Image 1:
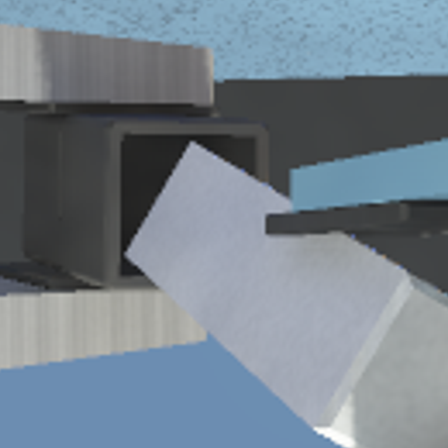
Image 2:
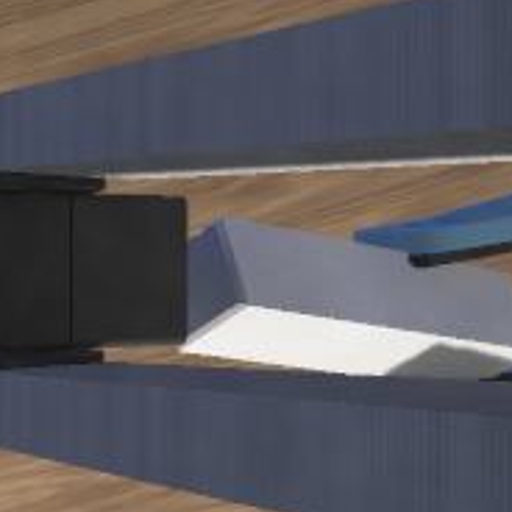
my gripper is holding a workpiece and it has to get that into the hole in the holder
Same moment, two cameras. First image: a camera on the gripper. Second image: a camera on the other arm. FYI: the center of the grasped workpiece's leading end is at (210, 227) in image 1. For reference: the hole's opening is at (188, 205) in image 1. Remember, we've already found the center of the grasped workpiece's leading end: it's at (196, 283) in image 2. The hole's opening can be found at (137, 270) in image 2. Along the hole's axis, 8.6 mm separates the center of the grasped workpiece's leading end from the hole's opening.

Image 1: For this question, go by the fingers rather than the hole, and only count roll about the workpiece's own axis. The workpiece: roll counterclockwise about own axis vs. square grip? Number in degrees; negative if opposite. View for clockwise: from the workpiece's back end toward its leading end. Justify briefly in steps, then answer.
Across its leading end, its midline runs from (181, 277) to (239, 177)
Square in the fingers, that would run from (207, 283) to (212, 170)
So it's rolled about 29° clockwise
Answer: -29
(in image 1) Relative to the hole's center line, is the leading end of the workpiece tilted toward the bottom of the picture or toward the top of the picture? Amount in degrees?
8 degrees up
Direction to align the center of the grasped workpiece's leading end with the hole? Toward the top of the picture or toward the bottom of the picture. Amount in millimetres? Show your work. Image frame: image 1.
Leading end at (210, 227), hole at (188, 205)
Gap along the axis ≈ 8.6 mm
Pushed straight in, it lands at (180, 220)
Its miss has a component of 16.6 px toward the bottom of the picture
Scale that way ≈ 10.56 px/mm
Offset = 16.6 / 10.56 = 1.6 mm
Answer: 1.6 mm up
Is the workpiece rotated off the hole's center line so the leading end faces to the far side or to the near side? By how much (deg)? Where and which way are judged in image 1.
1 degree to the far side
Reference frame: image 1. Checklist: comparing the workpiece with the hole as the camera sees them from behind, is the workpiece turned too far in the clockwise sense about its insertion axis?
Yes
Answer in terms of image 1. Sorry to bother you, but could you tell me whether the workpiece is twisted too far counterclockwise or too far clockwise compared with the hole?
Clockwise
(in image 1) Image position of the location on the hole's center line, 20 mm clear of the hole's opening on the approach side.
(262, 220)
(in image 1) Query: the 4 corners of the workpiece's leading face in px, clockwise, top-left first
(191, 149), (286, 205), (228, 303), (132, 250)
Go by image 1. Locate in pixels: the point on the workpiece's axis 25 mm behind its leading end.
(296, 291)
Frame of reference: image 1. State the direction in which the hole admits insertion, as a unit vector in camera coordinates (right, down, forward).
[-0.39, -0.11, 0.91]
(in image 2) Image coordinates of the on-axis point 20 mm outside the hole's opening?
(259, 271)
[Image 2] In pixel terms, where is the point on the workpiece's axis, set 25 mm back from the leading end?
(345, 308)
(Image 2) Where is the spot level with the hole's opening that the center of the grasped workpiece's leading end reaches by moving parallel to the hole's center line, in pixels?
(142, 283)
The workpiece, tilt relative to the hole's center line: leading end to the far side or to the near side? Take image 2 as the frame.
Far side
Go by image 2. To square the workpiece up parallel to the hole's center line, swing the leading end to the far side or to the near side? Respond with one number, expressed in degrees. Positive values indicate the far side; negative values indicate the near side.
-3
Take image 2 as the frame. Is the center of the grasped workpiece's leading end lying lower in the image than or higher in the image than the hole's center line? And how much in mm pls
1.4 mm lower
